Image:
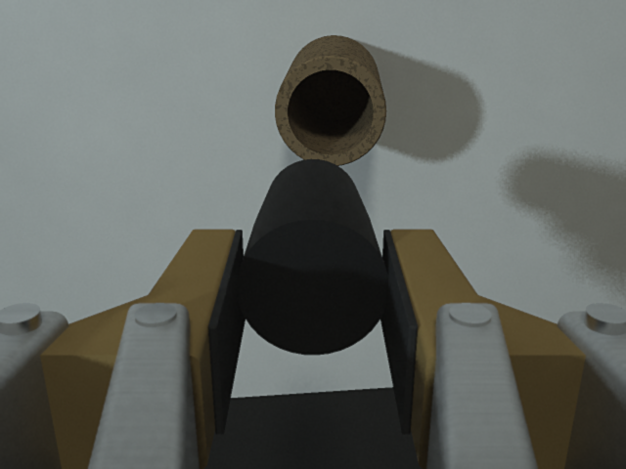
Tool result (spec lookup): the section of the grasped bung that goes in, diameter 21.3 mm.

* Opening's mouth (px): [330, 113]
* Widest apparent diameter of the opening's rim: 86 px
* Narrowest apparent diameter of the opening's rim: 84 px
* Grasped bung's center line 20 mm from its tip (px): [312, 242]
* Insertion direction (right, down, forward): [0.05, -0.40, 0.91]
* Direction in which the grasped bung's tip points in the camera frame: [0.00, -0.38, 0.92]
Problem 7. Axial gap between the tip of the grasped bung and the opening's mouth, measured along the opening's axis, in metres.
Unclear from nearly end-on: roughly 0.0400 to 0.0580 m. A side view would help.
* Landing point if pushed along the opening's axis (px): [321, 144]
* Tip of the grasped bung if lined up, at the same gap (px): [324, 164]
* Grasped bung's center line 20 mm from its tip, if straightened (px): [307, 244]
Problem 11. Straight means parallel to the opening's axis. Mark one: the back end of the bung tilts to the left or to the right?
right
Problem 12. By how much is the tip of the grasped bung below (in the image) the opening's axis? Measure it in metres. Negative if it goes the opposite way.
0.0082
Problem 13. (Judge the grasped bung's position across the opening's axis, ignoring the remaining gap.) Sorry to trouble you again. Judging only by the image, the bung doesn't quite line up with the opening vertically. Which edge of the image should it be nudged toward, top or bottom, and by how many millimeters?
Top, 8.2 mm
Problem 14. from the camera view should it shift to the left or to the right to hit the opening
to the right
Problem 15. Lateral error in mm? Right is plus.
-2.3 mm
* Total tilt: 3.1°
